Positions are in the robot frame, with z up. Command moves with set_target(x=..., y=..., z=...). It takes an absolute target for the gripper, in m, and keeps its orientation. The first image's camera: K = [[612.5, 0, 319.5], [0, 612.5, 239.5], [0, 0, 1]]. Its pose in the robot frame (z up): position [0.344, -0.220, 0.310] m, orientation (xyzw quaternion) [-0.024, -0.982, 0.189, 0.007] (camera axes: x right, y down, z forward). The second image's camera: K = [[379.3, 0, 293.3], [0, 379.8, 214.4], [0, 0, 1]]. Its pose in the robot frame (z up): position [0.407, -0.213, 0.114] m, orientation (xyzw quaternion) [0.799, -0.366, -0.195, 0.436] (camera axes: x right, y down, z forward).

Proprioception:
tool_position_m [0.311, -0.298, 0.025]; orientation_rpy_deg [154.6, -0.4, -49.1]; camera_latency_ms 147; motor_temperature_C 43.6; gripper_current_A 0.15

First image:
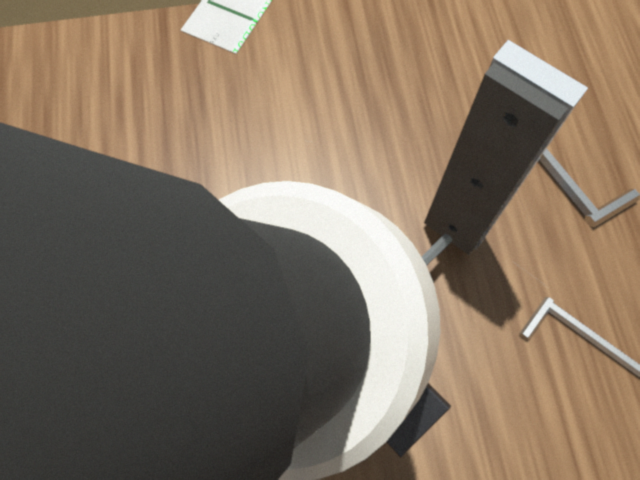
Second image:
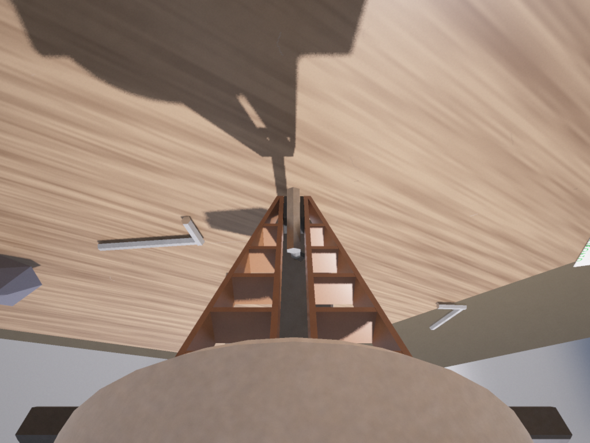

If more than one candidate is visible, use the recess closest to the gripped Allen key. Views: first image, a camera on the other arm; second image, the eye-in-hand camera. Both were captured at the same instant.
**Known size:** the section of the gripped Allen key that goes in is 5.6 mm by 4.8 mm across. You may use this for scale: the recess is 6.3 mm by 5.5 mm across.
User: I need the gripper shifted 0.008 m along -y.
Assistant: set_target(x=0.311, y=-0.306, z=0.025)

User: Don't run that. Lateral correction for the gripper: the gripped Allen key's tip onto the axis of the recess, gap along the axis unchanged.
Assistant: set_target(x=0.312, y=-0.299, z=0.023)
